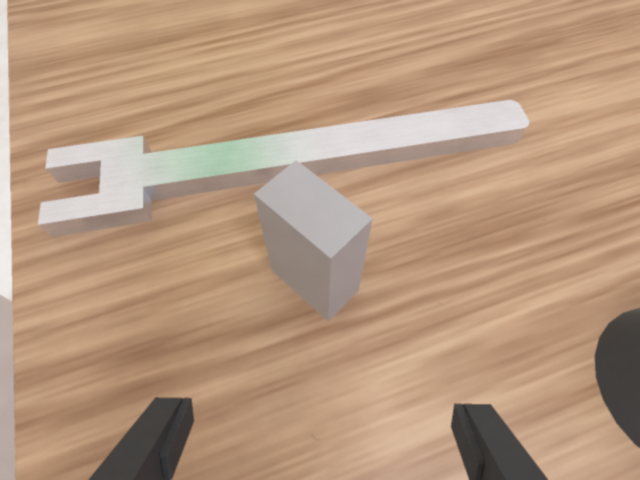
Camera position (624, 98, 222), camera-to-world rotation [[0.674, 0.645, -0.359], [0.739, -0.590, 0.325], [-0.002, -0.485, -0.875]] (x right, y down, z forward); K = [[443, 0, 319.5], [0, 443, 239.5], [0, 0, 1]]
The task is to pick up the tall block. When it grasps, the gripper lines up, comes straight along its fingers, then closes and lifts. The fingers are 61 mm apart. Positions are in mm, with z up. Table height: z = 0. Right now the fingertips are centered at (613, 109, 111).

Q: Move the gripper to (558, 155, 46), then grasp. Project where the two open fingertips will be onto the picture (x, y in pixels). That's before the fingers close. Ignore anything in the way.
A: (246, 258) and (384, 261)

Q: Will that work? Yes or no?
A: No

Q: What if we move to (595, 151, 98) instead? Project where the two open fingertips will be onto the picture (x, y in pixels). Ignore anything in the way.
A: (286, 270) and (485, 274)

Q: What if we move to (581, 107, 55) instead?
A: (178, 367) and (342, 370)

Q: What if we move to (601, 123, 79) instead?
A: (234, 361) and (425, 365)

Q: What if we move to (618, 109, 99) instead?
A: (217, 432) and (456, 437)
